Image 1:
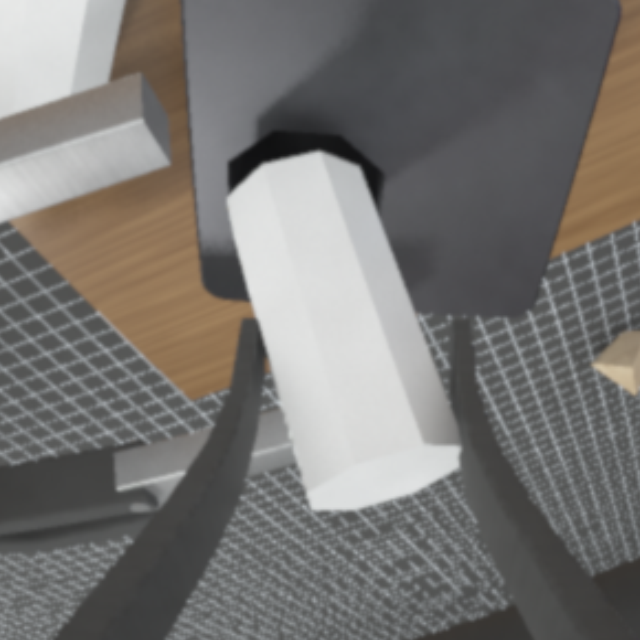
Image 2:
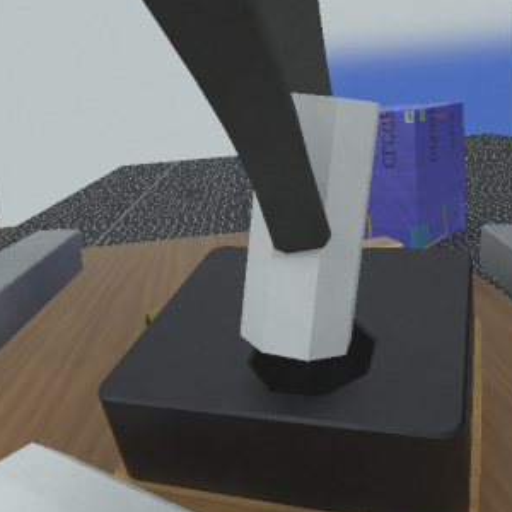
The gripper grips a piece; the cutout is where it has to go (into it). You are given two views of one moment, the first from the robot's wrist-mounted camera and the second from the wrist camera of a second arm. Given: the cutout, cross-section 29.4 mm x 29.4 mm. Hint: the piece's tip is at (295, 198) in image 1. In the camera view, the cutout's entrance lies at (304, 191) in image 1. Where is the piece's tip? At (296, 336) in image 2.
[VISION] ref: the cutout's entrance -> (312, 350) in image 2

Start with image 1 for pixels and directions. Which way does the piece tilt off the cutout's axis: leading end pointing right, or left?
left

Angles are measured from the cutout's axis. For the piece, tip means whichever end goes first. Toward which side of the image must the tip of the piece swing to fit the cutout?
Right

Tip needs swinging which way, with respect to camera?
Away from the camera.

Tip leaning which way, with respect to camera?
Toward the camera.

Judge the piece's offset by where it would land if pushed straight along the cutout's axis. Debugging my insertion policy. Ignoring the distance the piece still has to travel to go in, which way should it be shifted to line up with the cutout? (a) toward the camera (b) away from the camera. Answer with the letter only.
b

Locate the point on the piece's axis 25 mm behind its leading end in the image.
(330, 309)

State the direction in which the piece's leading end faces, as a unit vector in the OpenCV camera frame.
[-0.30, -0.74, 0.59]

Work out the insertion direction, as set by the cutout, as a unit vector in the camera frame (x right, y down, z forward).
[0.01, -0.64, 0.76]

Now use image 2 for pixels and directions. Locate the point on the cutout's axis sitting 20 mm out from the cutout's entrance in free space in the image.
(300, 282)

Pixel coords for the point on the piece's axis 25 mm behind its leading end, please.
(307, 237)

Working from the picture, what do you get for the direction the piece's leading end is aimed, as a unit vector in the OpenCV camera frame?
[-0.10, 0.98, 0.15]

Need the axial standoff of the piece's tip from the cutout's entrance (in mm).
5

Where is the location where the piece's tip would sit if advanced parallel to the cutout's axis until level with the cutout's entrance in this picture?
(299, 353)

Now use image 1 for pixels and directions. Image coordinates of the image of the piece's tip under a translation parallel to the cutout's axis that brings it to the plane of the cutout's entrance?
(297, 180)
